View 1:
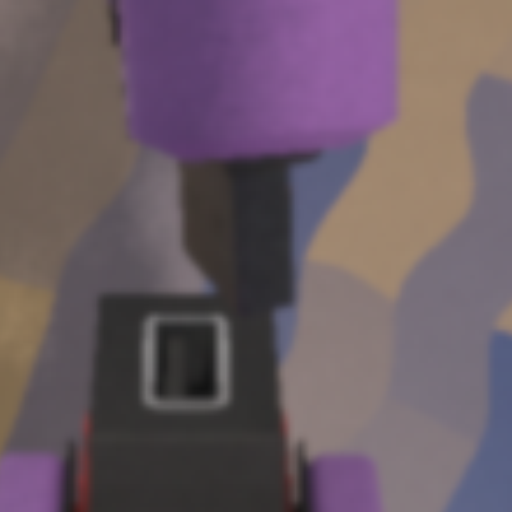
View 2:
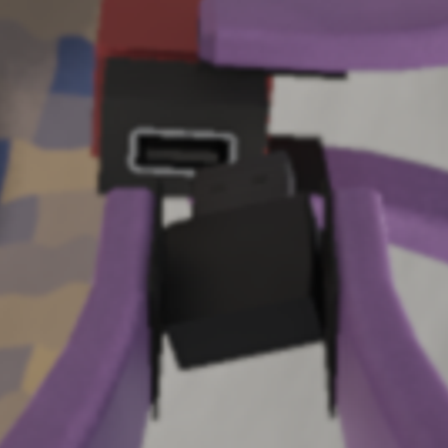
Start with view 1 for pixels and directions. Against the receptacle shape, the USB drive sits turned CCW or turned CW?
CCW
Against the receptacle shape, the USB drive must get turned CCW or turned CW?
CW
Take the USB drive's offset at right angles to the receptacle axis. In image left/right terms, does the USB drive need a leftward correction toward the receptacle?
Yes
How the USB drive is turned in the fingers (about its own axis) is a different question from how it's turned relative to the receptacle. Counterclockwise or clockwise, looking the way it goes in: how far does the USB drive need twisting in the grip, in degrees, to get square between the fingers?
clockwise, 15 degrees
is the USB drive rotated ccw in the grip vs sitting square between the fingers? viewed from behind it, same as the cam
yes
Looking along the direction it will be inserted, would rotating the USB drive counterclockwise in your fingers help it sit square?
No
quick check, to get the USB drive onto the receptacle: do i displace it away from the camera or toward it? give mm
away from the camera, 7.3 mm
